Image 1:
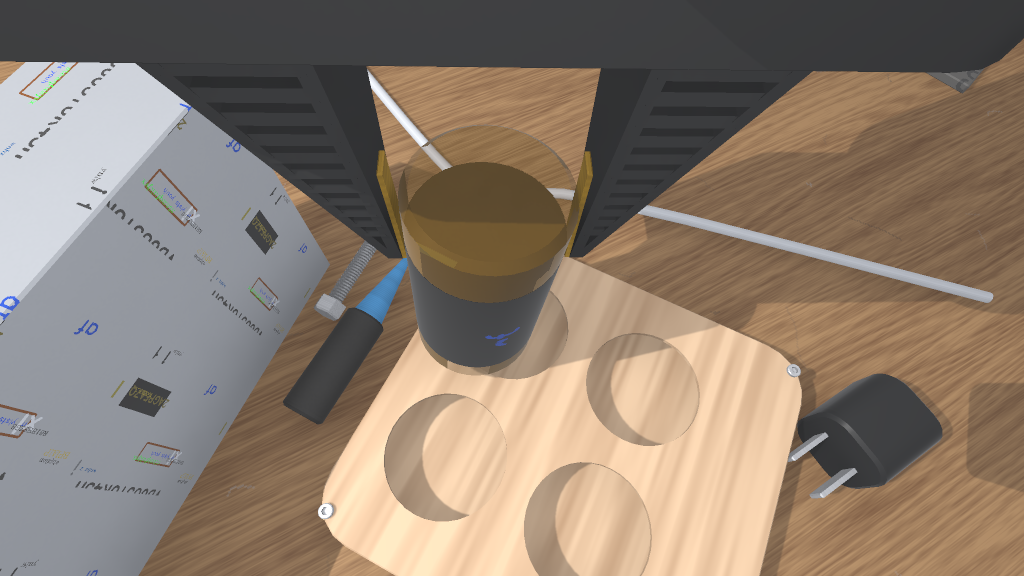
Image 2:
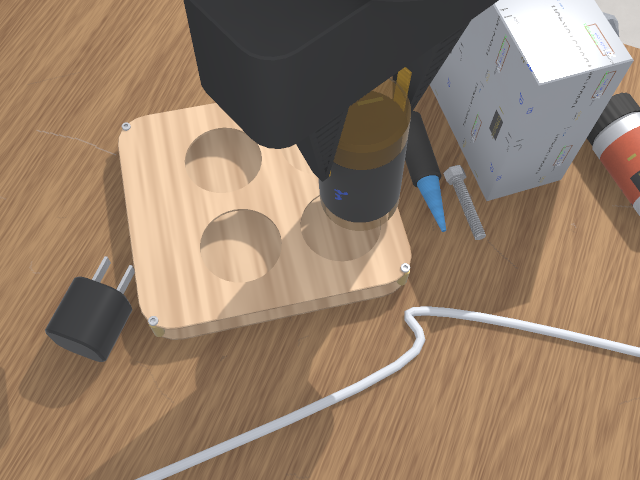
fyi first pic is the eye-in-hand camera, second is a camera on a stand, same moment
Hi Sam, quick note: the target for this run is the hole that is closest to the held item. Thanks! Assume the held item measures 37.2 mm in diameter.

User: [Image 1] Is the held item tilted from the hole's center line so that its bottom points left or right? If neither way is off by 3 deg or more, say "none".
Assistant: Left
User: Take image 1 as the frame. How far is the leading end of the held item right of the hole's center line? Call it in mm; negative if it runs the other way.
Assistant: -13
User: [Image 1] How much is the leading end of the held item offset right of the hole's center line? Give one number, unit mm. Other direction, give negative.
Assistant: -13
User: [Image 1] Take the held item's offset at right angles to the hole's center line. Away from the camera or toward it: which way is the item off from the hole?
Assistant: toward
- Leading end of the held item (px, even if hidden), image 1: (475, 322)
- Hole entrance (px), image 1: (513, 325)
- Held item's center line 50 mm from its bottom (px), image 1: (484, 247)
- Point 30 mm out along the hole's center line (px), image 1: (518, 289)
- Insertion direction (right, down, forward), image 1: [-0.04, 0.42, 0.91]
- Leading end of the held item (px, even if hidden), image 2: (359, 196)
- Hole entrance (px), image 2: (340, 224)
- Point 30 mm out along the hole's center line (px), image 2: (343, 193)
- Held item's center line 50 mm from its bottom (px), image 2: (361, 141)
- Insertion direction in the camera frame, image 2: [-0.01, 0.44, 0.90]
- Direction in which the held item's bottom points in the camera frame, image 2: [0.04, 0.40, 0.92]
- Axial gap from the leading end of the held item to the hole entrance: 9 mm
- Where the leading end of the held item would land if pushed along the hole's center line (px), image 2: (358, 206)
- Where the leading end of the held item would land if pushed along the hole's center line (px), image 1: (475, 331)
